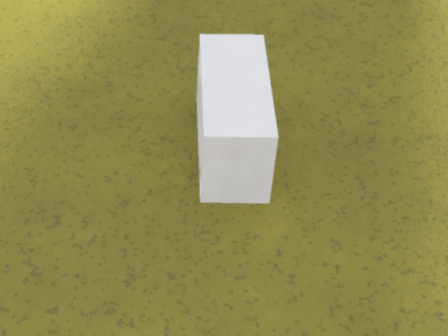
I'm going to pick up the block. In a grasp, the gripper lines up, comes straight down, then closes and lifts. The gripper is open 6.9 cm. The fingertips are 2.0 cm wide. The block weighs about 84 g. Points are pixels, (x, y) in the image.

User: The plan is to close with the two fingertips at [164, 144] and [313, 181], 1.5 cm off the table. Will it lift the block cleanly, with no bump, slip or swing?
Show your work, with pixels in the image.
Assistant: Way in: clear.
The fingers overlap it by 2.4 cm from their tips.
Width at the pads: 3.7 cm
Once gripped, the pads press on it head-on.
Weight: about 84 g
Center of mass: [233, 115], 2.9 cm horizontally from the middle of where it's gripped
The pads can hold that.
Answer: Yes.
